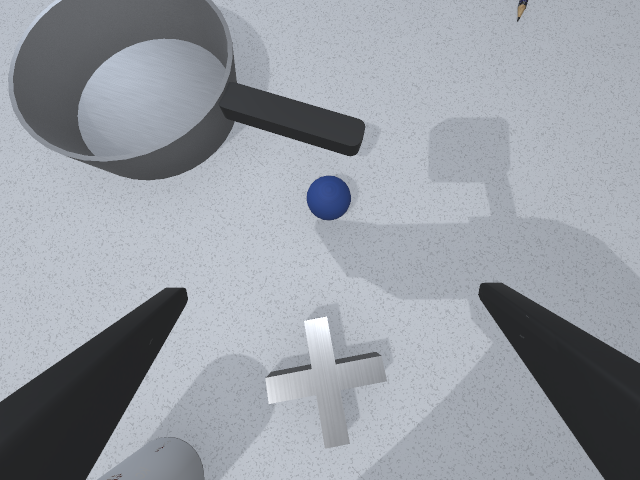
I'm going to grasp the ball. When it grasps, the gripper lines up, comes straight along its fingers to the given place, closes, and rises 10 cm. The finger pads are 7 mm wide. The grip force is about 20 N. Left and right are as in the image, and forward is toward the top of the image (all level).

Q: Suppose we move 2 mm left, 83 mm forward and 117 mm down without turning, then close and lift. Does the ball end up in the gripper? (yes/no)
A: yes

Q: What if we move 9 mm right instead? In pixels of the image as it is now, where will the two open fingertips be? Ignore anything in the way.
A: (212, 294) and (505, 289)

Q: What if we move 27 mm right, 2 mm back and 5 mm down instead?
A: (266, 299) and (549, 295)

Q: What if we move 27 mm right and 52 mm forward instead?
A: (269, 158) and (533, 153)

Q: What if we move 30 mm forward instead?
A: (195, 213) and (469, 208)

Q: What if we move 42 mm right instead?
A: (305, 294) and (600, 289)

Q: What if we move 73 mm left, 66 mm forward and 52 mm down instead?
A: (111, 182) and (290, 178)

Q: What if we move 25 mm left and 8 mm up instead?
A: (101, 292) and (412, 287)
